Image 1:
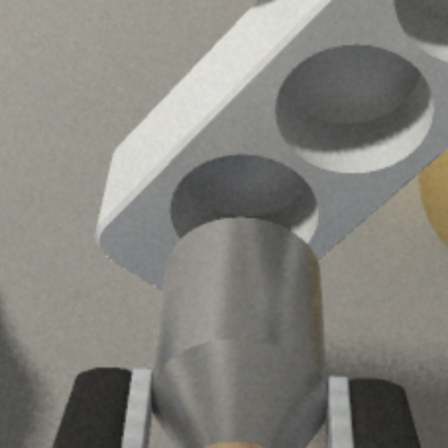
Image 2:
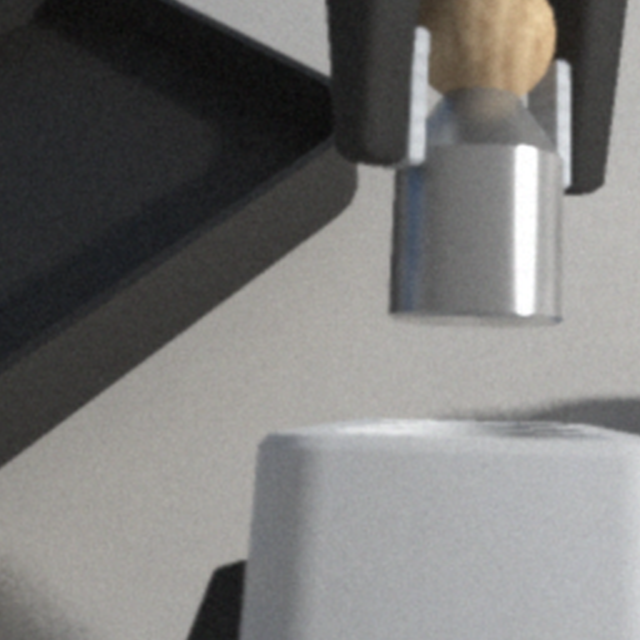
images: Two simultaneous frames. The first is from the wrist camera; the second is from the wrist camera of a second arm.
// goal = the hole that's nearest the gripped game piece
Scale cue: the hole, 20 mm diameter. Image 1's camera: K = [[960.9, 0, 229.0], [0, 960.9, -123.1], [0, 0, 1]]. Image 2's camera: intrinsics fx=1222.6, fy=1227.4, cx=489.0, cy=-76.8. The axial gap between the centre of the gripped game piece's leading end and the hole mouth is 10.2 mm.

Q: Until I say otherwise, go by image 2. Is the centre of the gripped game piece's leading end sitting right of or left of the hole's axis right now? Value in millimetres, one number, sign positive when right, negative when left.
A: -0.2
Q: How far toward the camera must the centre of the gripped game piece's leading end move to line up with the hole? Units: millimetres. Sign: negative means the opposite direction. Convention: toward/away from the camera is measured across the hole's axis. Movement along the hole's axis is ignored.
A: 0.0
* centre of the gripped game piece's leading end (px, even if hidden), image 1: (243, 273)
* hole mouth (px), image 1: (244, 213)
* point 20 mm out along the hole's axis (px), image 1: (239, 339)
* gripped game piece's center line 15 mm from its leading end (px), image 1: (239, 380)
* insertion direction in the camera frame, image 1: [0.04, -0.41, 0.91]
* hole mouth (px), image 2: (474, 423)
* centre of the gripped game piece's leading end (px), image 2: (475, 322)
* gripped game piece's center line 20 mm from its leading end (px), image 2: (479, 140)
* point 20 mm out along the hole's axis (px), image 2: (479, 230)
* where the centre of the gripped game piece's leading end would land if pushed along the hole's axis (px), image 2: (472, 423)
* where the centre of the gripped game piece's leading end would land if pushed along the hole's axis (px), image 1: (245, 214)
